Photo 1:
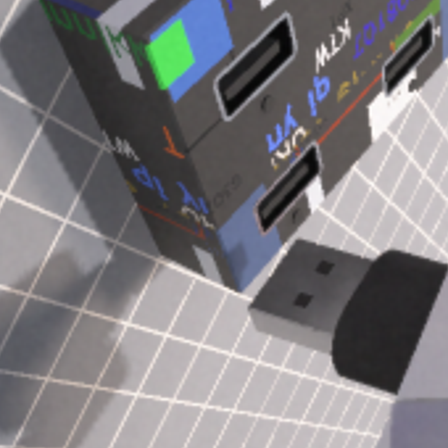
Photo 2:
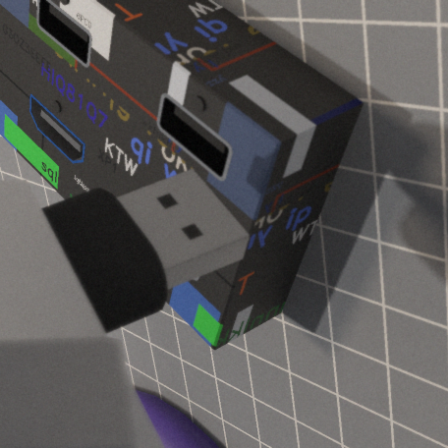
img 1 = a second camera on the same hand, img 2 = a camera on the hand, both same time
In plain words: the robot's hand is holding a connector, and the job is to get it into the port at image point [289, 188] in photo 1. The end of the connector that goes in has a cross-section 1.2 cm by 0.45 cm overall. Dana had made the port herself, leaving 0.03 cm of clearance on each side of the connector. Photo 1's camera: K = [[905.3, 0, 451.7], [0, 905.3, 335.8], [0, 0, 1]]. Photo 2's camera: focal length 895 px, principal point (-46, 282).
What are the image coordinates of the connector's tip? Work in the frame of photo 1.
(276, 283)
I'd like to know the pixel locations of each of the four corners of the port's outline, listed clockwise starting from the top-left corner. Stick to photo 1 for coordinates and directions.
(314, 142), (320, 170), (263, 233), (255, 207)
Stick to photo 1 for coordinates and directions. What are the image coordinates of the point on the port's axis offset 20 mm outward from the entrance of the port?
(421, 247)
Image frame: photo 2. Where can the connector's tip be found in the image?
(218, 212)
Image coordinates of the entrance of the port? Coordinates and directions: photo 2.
(193, 136)
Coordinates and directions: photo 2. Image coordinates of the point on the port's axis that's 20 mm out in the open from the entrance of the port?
(67, 193)
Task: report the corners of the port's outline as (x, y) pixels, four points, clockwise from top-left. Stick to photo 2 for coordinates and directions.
(164, 95), (230, 148), (222, 178), (159, 125)
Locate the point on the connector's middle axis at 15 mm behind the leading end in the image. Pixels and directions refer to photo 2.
(107, 256)
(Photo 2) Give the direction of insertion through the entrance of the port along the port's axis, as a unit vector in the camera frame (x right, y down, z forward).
[0.86, -0.41, 0.31]
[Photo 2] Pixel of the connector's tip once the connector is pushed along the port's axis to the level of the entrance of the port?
(264, 189)
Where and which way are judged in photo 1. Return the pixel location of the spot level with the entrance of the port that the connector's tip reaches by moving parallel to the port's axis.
(228, 259)
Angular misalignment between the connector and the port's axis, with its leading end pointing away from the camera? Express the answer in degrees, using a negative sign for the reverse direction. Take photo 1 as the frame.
-1
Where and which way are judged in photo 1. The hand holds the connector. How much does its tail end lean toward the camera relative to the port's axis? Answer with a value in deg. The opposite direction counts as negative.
-1
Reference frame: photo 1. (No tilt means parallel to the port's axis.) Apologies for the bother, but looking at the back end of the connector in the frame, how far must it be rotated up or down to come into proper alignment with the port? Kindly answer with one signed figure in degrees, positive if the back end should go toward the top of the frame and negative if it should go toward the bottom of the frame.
-8°
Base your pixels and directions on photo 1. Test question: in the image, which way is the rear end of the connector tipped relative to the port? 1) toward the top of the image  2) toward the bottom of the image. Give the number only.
1
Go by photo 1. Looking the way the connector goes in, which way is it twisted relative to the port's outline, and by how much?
Clockwise, 2°
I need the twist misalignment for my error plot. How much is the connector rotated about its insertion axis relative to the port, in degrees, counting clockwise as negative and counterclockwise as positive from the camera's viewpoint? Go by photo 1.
-2°
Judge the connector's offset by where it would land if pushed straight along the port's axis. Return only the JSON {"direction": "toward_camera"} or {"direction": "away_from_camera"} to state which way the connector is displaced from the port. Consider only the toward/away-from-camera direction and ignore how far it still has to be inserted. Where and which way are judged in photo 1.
{"direction": "toward_camera"}
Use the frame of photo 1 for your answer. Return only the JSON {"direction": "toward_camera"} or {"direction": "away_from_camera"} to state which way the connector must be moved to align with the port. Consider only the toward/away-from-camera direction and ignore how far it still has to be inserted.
{"direction": "away_from_camera"}
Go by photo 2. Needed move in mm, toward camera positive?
-8.2 mm
